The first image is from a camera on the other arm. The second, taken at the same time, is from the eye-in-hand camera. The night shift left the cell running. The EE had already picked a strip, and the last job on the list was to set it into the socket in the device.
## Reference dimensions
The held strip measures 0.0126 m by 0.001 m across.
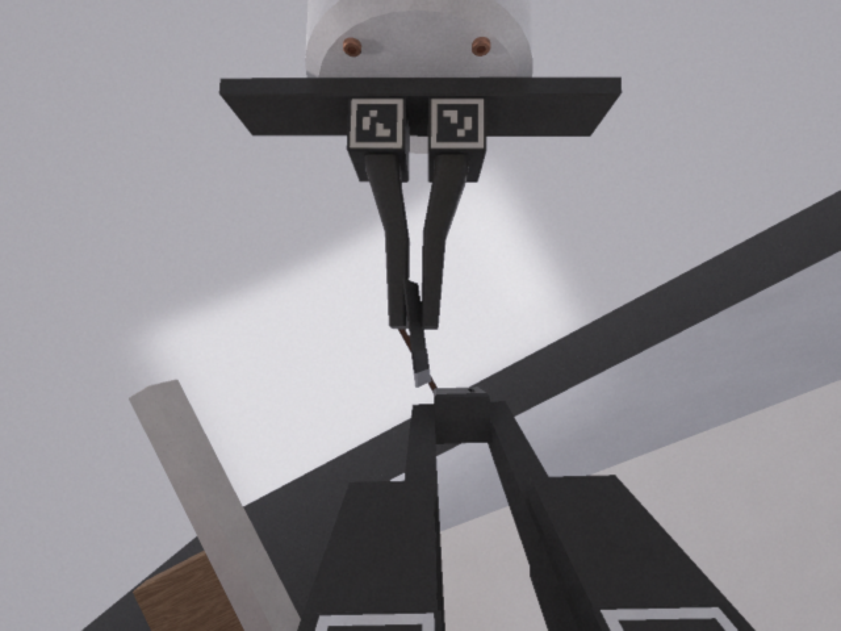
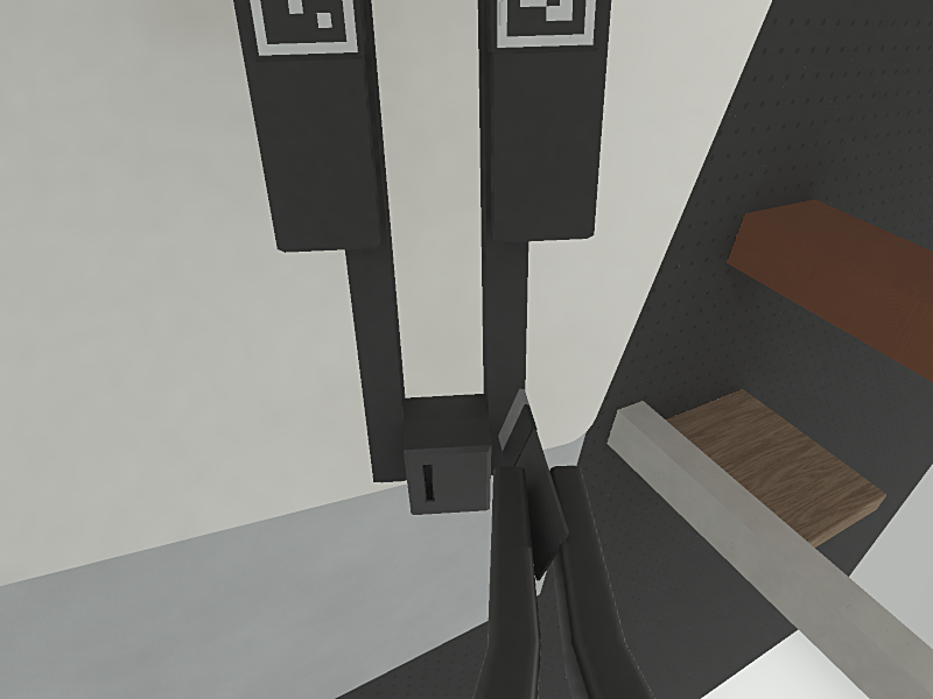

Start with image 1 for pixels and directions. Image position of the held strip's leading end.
(423, 384)
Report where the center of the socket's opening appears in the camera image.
(471, 390)
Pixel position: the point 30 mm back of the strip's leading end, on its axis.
(411, 283)
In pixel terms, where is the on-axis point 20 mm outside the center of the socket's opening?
(468, 334)
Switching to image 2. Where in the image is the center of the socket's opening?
(428, 484)
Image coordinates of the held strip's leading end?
(511, 413)
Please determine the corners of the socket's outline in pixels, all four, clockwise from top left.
(423, 465), (430, 465), (433, 501), (426, 501)
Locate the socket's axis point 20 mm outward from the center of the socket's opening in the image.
(430, 567)
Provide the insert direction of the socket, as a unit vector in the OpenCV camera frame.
[-0.07, -0.67, 0.74]
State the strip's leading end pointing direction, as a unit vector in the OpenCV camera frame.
[-0.15, -0.64, 0.75]
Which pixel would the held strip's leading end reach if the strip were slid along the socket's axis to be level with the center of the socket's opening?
(508, 394)
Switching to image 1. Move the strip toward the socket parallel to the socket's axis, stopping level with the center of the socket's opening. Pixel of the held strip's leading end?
(424, 401)
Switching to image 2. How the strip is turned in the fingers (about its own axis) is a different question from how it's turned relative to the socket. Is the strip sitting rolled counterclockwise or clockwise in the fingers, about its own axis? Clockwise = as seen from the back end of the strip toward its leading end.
Clockwise
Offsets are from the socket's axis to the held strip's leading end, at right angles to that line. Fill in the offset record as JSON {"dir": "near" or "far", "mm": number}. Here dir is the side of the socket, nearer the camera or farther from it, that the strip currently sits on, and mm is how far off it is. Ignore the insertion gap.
{"dir": "near", "mm": 26.5}
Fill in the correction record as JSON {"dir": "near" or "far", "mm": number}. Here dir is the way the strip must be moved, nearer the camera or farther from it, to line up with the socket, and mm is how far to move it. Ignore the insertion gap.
{"dir": "far", "mm": 26.5}
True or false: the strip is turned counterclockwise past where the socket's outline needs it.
False
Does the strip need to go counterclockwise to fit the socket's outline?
Yes
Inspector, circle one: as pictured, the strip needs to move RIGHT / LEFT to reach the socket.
Left
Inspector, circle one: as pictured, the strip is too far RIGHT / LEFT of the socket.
Right
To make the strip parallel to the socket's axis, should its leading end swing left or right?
Right
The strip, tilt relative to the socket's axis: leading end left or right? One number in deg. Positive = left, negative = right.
5
